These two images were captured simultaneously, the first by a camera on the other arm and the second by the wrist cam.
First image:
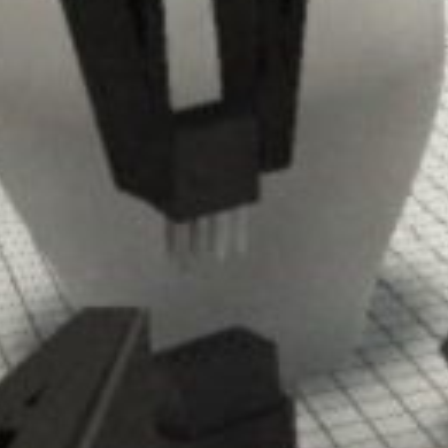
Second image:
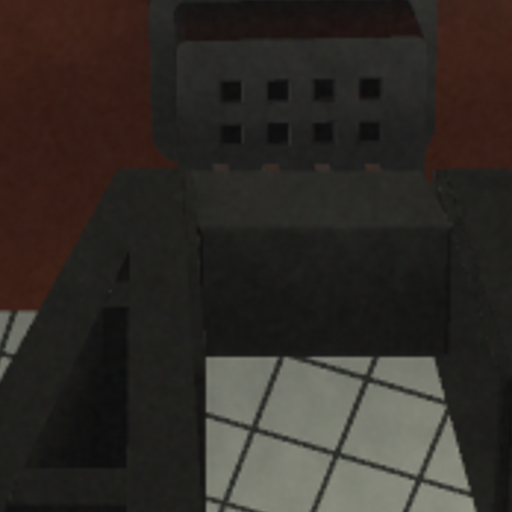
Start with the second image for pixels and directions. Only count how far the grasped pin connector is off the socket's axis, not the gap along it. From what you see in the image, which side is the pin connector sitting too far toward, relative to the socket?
The left
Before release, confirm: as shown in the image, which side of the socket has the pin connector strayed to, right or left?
Left
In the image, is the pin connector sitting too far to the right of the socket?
No
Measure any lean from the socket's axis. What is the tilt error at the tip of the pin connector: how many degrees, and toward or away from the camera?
8° away from the camera
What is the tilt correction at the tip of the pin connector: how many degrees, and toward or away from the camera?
8° toward the camera
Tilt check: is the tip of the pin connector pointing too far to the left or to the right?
left
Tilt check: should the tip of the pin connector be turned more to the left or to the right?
right
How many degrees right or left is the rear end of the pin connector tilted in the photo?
2° right.
